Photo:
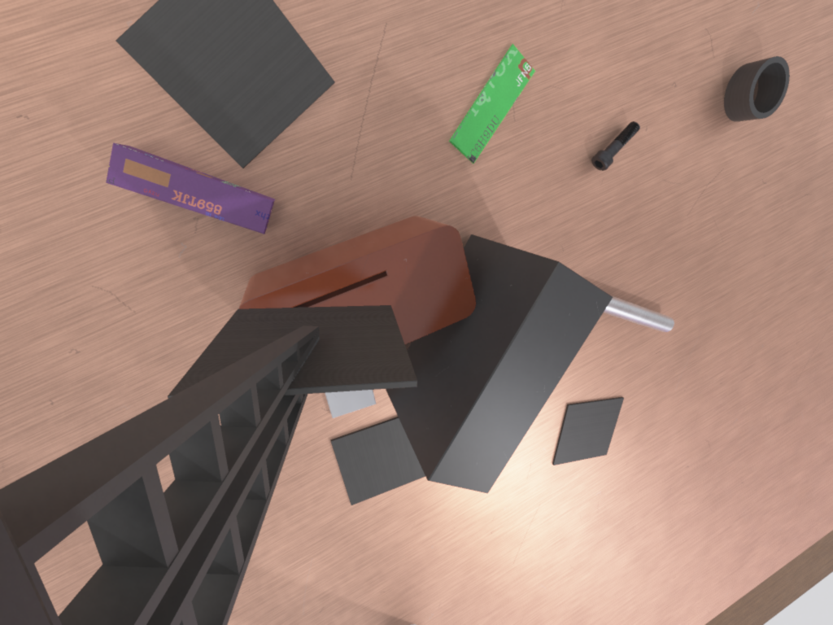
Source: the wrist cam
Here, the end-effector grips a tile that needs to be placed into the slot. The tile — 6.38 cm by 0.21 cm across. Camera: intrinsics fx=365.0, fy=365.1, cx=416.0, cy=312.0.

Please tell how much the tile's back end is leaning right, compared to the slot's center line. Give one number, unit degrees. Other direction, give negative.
-8
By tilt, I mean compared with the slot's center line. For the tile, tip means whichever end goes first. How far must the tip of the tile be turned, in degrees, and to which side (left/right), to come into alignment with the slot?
8 degrees, left
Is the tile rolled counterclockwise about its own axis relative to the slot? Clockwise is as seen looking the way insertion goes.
no
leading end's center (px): [317, 309]
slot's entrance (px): [323, 298]
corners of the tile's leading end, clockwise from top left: [239, 308], [389, 304], [389, 309], [240, 313]
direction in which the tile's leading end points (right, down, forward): [-0.18, -0.35, 0.92]
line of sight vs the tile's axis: 20°
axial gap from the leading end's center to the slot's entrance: 13.7 mm
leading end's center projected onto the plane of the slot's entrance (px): [315, 299]
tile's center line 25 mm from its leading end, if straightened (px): [322, 330]
